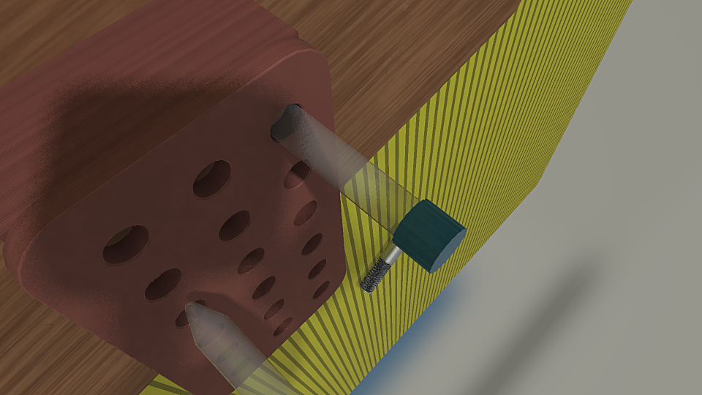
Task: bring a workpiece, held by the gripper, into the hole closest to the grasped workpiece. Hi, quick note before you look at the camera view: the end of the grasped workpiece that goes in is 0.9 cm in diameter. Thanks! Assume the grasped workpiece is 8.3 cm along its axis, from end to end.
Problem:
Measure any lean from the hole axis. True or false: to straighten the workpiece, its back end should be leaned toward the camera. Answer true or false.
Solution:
true
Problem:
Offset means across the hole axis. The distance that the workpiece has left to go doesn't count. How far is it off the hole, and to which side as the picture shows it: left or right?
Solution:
1 mm to the right
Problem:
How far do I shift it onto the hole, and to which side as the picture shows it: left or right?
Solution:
1 mm to the left
